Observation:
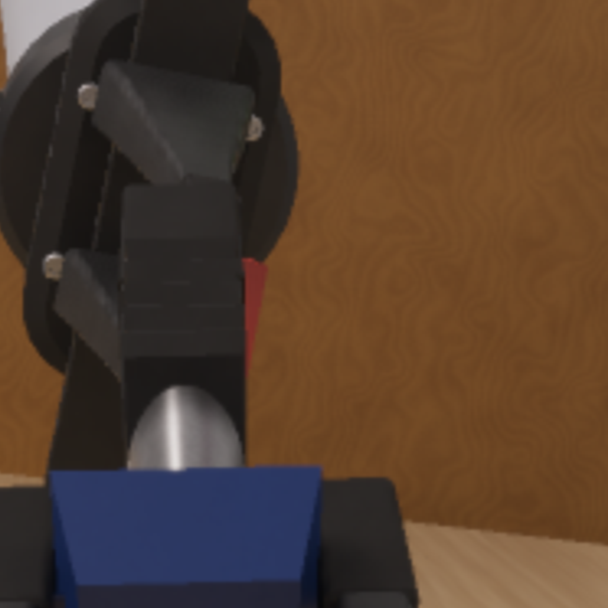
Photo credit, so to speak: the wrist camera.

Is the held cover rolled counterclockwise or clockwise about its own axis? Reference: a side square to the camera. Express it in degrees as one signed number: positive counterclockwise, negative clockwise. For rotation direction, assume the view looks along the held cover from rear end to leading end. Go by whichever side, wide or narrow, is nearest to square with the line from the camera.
0

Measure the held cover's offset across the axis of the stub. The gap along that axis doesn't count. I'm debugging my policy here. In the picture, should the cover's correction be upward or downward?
Downward

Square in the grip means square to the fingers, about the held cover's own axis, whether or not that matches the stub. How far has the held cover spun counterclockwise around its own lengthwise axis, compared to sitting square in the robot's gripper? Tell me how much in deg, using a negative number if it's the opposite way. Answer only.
0

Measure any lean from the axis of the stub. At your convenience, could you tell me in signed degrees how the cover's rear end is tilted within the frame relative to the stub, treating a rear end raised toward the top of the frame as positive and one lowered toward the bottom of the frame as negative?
-26°

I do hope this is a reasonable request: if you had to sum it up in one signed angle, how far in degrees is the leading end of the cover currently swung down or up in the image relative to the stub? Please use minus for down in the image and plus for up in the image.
+26°

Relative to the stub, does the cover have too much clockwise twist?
No.

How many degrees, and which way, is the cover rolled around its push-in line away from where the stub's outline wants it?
14° counterclockwise.

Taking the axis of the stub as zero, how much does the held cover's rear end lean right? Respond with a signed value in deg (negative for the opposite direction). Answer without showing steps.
-5

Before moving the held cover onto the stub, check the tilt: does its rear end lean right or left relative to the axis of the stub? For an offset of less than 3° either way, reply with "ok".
Left
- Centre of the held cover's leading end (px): (181, 265)
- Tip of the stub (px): (221, 327)
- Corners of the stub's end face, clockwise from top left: (199, 251), (268, 264), (242, 403), (173, 391)
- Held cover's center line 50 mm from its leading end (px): (187, 548)
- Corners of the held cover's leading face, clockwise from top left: (122, 184), (236, 181), (237, 343), (128, 345)
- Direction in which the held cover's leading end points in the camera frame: [-0.02, -0.42, 0.91]

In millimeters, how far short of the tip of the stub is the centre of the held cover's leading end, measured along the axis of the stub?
Unclear from nearly end-on: about 0 to 13 mm. A look from the side would help.
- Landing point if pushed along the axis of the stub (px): (175, 263)
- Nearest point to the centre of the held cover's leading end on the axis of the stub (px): (228, 332)
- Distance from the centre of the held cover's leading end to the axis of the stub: 9 mm
